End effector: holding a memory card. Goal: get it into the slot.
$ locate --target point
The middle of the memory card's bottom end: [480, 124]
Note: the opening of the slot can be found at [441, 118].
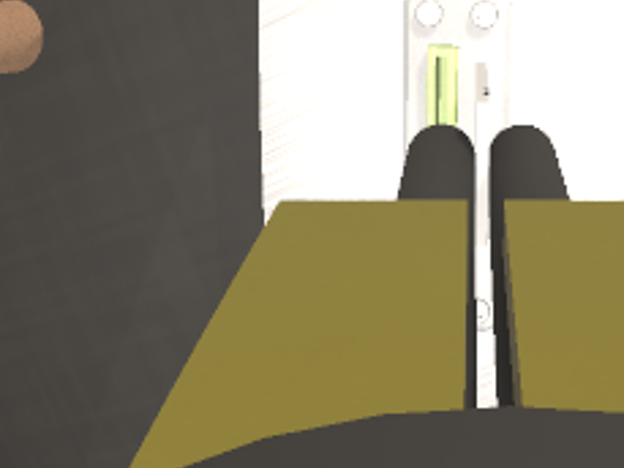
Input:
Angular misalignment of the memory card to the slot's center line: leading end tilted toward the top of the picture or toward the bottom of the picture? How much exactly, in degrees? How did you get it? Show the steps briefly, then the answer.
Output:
Leading end at [480, 124]
30 mm back along its center line: [482, 172]
If it were straight, that would be at [475, 159]
The difference has a component of 13.2 px toward the bottom of the picture
At about 6.12 px/mm, that's 13.2 / 6.12 = 2.2 mm
Its back end leans asin(2.2 / 30) = 4° that way, so its leading end points toward the top of the picture
So: Up, 4 deg

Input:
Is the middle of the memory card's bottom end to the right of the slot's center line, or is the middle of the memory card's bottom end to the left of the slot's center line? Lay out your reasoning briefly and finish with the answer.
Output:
Leading end at [480, 124], slot at [441, 118]
Gap along the axis ≈ 3.6 mm
Pushed straight in, it lands at [481, 121]
Its miss has a component of 39.9 px right
Scale that way ≈ 5.14 px/mm
Offset = 39.9 / 5.14 = 7.8 mm
So: Right

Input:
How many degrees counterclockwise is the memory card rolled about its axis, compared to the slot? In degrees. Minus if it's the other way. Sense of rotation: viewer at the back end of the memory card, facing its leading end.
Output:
1
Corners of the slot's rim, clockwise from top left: [435, 55], [448, 55], [447, 179], [433, 178]
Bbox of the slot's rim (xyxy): [433, 55, 448, 179]
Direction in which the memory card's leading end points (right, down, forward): [0.00, -0.32, 0.95]
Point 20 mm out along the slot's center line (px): [433, 138]
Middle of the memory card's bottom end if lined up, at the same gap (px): [439, 121]
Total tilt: 5 deg
